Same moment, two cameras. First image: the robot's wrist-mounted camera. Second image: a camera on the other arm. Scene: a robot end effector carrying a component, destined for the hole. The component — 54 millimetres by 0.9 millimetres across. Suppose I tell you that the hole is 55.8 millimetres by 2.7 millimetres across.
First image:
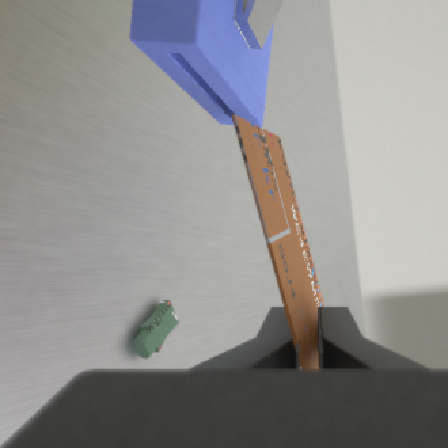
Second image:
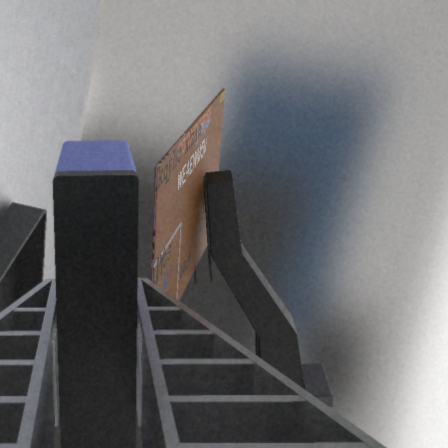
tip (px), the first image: (260, 127)
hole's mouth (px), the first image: (210, 93)
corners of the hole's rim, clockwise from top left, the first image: (167, 52), (178, 53), (240, 121), (232, 120)
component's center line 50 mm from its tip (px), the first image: (307, 304)
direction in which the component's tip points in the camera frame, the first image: [-0.25, -0.96, -0.15]
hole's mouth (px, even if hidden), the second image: (96, 280)
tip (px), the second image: (152, 267)
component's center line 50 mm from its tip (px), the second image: (195, 199)
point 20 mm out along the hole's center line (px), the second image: (96, 254)
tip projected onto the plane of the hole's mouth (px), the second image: (155, 278)
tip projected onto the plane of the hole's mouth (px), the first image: (263, 98)
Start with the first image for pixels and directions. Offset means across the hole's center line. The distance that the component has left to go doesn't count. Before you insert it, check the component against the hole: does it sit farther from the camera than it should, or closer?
Closer
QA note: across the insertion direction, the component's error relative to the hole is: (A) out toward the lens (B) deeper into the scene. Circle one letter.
A
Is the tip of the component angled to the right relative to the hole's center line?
no
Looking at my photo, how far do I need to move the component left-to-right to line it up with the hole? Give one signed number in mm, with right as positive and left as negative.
-13.9 mm
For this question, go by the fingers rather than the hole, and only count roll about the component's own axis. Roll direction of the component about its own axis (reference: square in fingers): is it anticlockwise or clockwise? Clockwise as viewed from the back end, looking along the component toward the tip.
anticlockwise
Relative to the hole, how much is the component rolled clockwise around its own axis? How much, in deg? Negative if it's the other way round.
-2
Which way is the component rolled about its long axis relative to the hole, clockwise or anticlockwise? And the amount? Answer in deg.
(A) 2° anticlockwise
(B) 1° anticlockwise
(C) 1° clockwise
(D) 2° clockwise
A
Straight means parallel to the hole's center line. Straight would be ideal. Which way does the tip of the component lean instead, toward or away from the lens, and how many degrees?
Toward the lens, 2°
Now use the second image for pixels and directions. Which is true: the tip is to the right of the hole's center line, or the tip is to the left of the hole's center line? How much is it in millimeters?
right, 14.3 mm
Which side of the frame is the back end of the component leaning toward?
Right
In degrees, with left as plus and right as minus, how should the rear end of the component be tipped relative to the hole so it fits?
+21°
